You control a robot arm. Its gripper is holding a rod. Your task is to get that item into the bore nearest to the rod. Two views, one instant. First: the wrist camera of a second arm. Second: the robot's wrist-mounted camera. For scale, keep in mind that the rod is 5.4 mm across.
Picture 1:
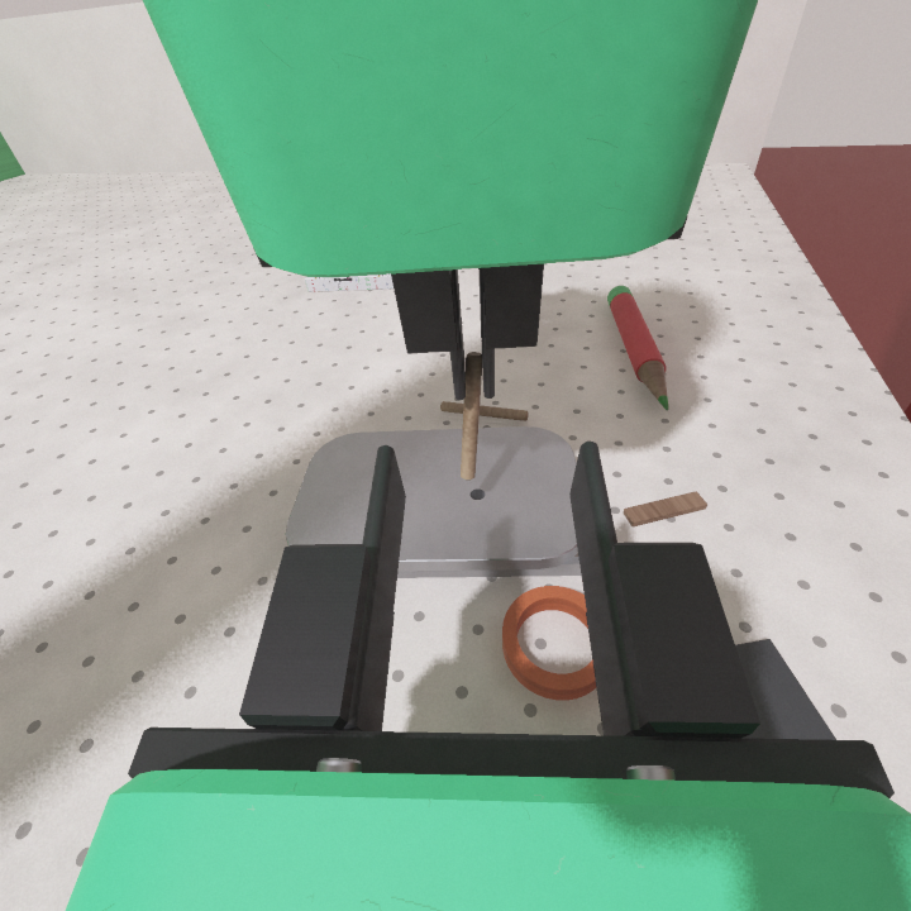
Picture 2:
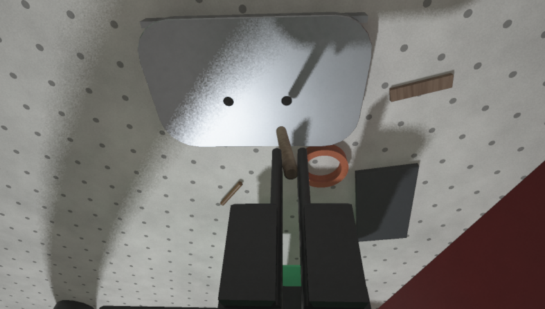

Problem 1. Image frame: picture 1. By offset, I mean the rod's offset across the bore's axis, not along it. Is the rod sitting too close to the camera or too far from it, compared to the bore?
Too close
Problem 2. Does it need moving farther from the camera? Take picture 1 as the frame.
Yes.
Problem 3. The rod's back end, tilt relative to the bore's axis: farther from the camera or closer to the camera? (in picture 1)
Farther
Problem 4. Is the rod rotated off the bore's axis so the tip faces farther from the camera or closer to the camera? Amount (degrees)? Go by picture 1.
Closer, 14°
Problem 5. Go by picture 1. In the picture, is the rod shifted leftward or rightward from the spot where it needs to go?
It's shifted leftward.
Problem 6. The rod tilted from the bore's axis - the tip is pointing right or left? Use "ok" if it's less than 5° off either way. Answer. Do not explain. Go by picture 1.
Left
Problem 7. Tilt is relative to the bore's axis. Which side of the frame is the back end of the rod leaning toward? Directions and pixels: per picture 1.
Right
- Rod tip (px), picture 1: [467, 477]
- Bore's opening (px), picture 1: [477, 494]
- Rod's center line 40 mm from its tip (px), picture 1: [473, 372]
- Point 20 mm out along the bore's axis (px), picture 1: [475, 457]
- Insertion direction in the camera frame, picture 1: [0.07, 0.74, 0.67]
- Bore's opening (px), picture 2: [286, 100]
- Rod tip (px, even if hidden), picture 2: [281, 130]
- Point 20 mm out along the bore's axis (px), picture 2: [286, 120]
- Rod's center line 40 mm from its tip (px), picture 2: [289, 166]
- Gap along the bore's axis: 18 mm
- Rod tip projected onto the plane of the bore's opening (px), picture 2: [281, 113]
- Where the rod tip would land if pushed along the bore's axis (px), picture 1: [470, 509]
